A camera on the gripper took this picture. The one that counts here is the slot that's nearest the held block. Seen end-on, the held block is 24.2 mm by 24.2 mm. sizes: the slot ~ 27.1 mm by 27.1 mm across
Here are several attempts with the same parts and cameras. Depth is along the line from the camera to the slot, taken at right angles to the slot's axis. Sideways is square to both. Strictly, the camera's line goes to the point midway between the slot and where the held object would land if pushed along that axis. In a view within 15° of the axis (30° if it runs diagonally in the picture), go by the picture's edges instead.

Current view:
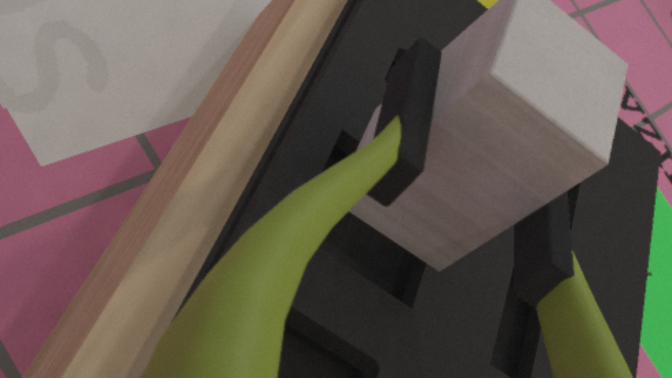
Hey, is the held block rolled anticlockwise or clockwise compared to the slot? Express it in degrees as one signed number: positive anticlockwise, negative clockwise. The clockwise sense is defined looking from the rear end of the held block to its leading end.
0
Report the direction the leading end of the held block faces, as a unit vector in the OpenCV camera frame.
[-0.62, 0.47, 0.63]

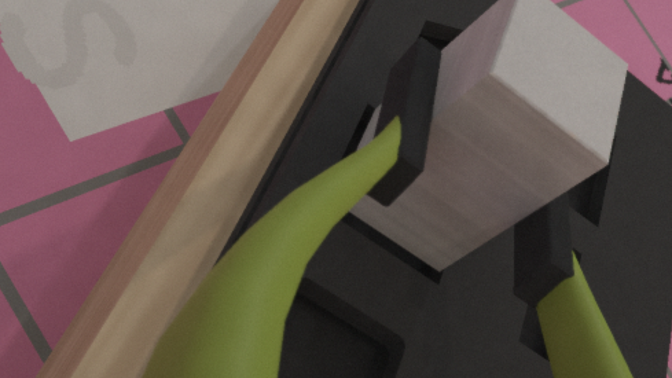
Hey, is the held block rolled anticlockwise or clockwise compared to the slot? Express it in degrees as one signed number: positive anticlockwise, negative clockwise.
0
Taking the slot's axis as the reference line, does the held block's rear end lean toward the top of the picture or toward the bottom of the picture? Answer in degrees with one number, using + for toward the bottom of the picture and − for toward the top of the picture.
0
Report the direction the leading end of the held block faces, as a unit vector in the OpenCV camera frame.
[-0.62, 0.47, 0.63]

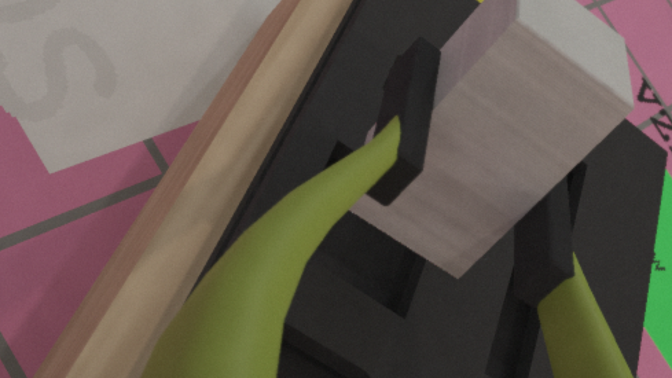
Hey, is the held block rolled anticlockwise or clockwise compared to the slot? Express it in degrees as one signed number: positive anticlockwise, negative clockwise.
0
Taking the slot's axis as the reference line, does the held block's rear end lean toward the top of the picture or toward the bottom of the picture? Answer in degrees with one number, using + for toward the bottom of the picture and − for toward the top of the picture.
-9
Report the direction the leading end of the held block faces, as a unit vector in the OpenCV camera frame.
[-0.63, 0.66, 0.41]

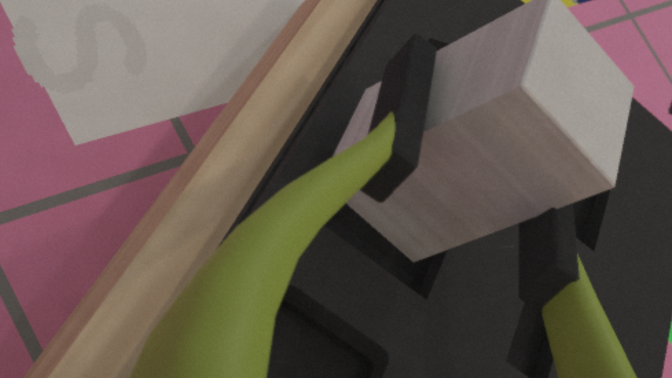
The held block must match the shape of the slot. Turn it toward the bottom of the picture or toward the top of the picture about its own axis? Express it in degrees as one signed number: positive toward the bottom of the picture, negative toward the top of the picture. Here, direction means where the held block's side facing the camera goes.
-3
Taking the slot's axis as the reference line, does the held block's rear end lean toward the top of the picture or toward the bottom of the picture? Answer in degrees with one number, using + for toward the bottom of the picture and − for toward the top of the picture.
10
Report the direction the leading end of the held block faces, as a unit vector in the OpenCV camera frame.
[-0.75, 0.35, 0.56]
